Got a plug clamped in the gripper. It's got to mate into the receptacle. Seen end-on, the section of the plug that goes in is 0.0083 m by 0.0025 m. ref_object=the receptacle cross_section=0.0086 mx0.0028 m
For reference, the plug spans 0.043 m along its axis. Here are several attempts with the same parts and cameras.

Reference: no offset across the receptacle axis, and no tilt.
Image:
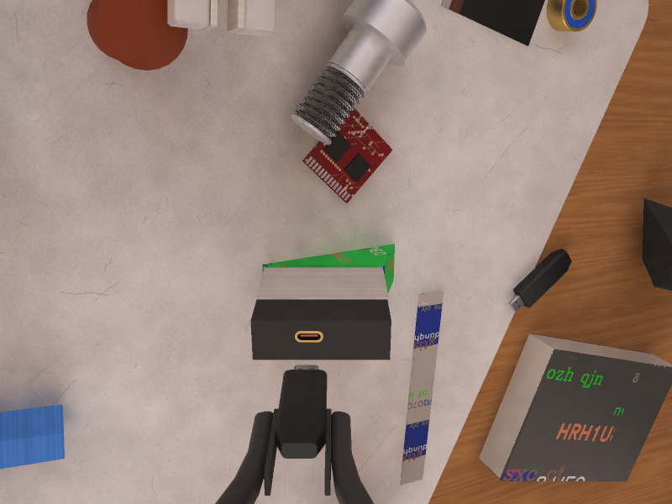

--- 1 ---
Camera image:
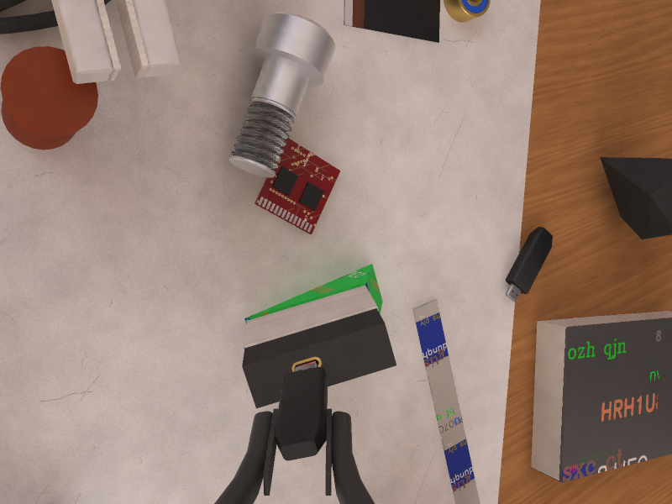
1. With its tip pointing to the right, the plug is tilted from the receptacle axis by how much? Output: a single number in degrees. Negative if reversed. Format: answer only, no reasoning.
6
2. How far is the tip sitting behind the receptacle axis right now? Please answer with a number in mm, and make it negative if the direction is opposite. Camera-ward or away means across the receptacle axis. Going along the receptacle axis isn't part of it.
-2.0
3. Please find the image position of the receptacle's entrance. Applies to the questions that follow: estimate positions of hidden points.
(306, 365)
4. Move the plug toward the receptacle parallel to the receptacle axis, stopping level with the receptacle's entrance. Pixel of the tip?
(305, 360)
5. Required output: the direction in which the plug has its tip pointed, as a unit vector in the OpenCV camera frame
[0.00, -0.35, 0.94]

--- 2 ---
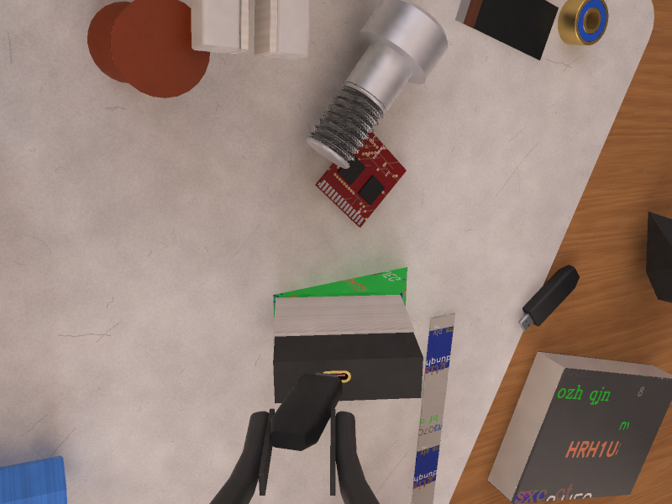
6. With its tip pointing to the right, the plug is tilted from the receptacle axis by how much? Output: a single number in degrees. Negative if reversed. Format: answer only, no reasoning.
16
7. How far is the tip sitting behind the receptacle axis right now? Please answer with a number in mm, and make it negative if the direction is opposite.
-2.9
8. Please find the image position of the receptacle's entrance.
(335, 376)
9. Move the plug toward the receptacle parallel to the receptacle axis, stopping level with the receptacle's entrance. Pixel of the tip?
(326, 370)
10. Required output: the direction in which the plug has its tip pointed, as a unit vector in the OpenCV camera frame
[0.23, -0.21, 0.95]

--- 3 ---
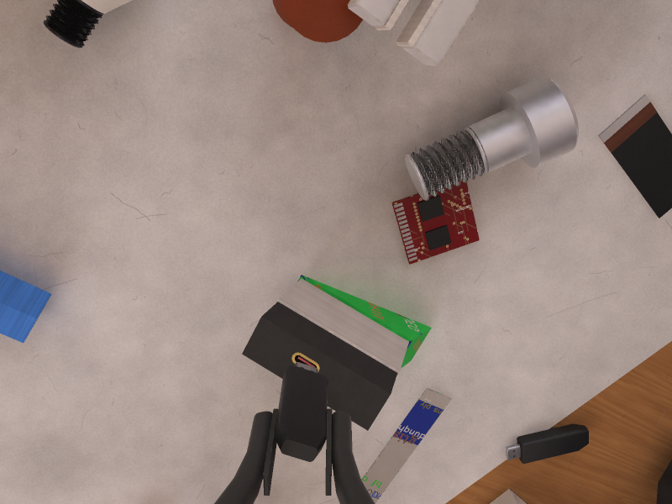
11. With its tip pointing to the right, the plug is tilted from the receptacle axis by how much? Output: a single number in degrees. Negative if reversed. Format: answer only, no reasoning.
-13
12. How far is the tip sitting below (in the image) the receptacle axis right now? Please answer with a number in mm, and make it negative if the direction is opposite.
-0.9
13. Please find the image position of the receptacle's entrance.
(305, 363)
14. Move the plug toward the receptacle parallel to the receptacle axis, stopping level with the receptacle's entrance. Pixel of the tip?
(310, 361)
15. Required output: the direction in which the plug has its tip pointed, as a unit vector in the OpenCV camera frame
[0.00, -0.35, 0.94]

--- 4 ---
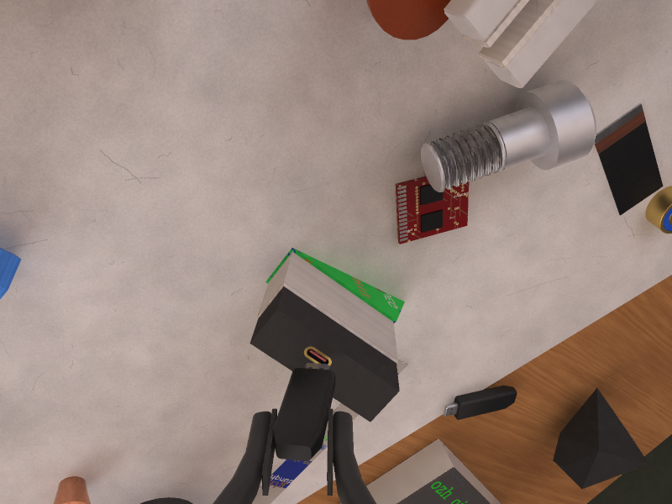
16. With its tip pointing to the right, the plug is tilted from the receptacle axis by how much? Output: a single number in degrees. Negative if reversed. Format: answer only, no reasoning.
5
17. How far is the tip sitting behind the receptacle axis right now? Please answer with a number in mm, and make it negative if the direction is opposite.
1.5
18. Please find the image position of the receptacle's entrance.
(317, 357)
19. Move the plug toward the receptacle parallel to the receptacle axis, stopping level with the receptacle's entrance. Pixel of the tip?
(318, 361)
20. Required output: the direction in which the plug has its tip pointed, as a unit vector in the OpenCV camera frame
[0.12, -0.37, 0.92]
